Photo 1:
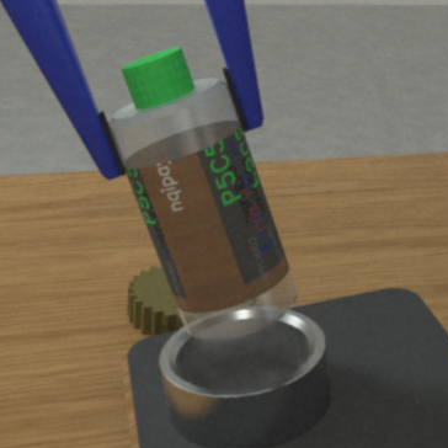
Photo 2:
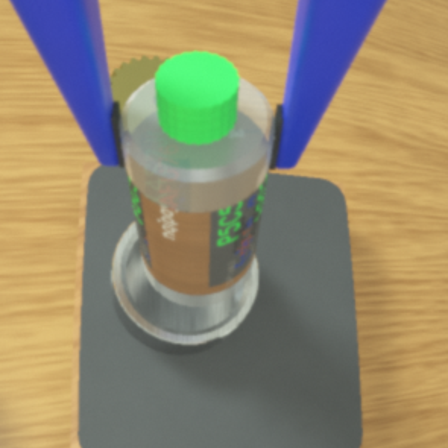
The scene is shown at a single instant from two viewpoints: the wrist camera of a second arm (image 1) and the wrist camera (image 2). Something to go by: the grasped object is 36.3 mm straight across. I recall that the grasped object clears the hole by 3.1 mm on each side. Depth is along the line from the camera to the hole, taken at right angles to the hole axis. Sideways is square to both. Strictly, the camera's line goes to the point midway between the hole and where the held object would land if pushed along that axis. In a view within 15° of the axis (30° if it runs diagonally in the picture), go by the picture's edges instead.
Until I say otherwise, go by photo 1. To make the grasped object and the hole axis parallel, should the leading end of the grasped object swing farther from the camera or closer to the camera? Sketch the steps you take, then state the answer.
If it were straight, the grasped object would be seen about 61° from end-on
It's seen about 68° from end-on
Its back end leans 68 - 61 = 7° farther from the camera, so its leading end points closer to the camera
So: Farther

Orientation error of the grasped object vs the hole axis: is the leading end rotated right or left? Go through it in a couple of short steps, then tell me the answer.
Leading end at (243, 314)
50 mm back along its center line: (189, 164)
If it were straight, that would be at (220, 163)
The difference has a component of 31.5 px left
At about 3.45 px/mm, that's 31.5 / 3.45 = 9.1 mm
Its back end leans asin(9.1 / 50) = 10° that way, so its leading end points right
So: Right
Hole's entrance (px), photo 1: (241, 347)
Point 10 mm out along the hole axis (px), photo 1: (237, 319)
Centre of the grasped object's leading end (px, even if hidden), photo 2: (198, 259)
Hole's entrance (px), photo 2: (187, 270)
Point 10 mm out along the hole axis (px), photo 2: (191, 261)
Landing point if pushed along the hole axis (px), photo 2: (192, 270)
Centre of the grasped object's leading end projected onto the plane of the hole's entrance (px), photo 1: (247, 345)
